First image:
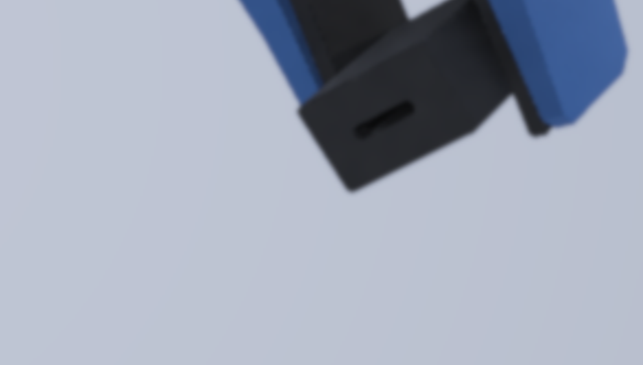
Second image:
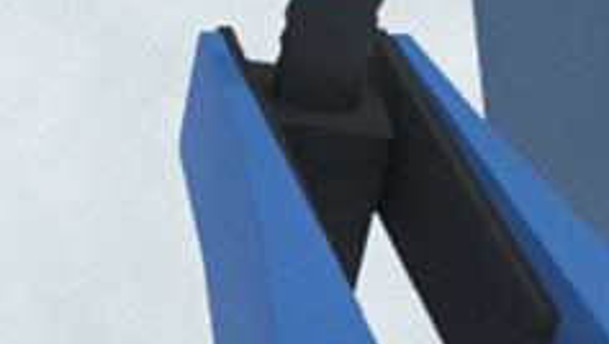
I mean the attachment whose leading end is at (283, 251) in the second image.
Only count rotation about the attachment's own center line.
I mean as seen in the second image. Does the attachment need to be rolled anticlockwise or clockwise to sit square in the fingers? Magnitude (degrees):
anticlockwise, 12°
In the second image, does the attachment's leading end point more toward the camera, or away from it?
away
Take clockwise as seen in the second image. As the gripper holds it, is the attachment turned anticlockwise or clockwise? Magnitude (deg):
clockwise, 12°
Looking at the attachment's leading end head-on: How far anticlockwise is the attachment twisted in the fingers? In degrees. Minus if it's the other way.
12
